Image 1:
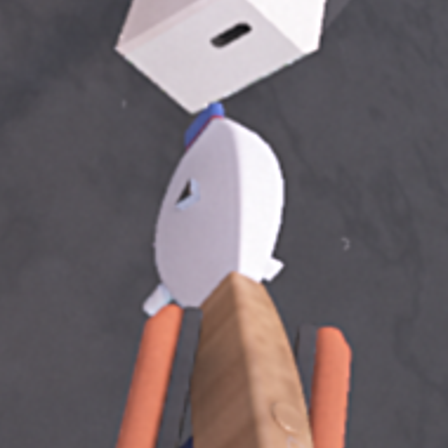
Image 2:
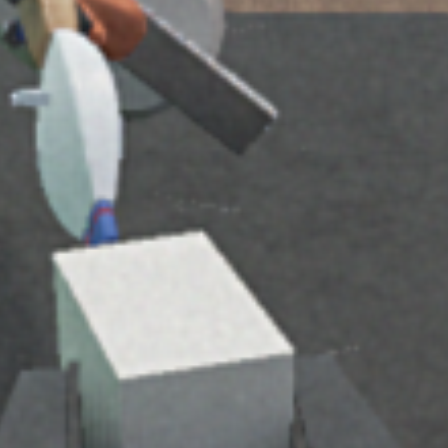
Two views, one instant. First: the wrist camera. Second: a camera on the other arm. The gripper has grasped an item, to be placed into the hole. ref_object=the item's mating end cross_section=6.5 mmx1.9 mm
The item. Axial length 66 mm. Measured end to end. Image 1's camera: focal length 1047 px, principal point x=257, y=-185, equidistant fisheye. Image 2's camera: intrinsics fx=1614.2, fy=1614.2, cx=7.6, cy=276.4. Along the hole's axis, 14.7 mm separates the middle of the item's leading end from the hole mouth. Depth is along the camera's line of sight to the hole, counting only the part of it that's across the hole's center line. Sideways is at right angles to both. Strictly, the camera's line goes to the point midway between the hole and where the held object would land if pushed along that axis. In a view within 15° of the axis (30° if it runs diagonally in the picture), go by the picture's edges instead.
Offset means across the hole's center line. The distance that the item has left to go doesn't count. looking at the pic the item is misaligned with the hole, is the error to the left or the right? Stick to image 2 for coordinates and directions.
to the left
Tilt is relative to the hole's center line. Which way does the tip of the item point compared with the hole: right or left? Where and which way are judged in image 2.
Left
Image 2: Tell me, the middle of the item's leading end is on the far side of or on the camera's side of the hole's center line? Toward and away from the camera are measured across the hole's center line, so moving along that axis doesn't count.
Far side
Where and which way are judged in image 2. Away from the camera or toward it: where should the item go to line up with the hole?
Toward it
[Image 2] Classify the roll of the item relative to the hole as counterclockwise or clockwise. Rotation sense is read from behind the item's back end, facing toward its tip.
Counterclockwise
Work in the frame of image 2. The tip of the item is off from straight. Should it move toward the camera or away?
toward
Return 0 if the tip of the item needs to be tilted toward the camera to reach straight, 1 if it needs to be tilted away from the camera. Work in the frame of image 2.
0
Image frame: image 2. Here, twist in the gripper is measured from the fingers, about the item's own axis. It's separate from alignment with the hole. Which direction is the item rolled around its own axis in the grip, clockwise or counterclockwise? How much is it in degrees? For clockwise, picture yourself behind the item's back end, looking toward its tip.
Clockwise, 29.2°
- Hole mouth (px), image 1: x=230, y=35
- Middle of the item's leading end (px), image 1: x=203, y=121
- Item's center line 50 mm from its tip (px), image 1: x=247, y=415
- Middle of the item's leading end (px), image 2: x=105, y=256
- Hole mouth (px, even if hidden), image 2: x=140, y=301
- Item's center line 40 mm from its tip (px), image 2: x=51, y=24
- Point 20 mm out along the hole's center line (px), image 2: x=94, y=226
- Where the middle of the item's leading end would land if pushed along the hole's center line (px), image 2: x=140, y=313
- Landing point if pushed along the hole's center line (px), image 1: x=223, y=39
